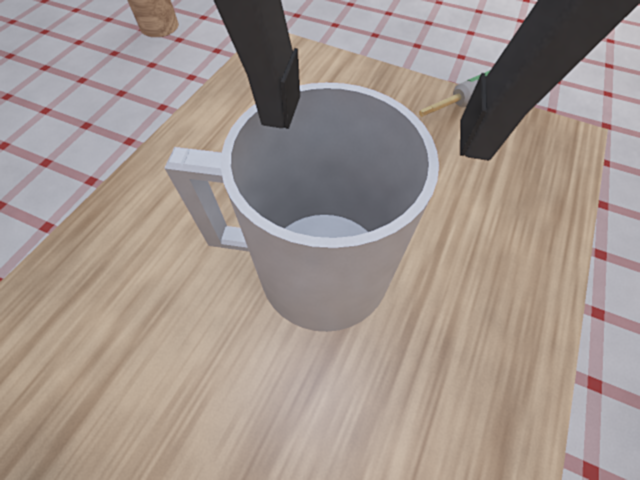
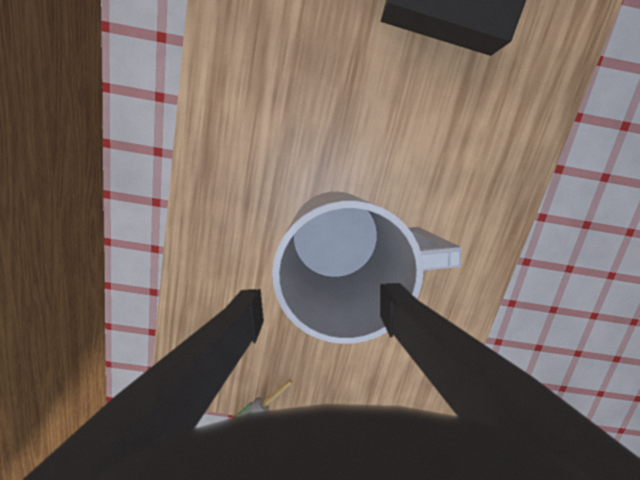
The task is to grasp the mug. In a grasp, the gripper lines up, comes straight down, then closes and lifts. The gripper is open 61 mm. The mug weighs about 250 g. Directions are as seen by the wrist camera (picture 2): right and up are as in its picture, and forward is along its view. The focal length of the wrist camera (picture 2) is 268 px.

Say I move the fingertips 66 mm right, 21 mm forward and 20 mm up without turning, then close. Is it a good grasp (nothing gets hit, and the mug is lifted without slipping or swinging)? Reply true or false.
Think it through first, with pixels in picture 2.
Open fingertips: [380, 263] and [482, 259]
Their height above the table: 83 mm
Way in: clear.
The fingers overlap it by 18 mm from their tips.
Width at the pads: 32 mm
Once gripped, the pads press on it head-on.
Weight: about 250 g
Center of mass: [347, 248], 41 mm horizontally from the middle of where it's gripped
The pads can hold that.
Answer: true
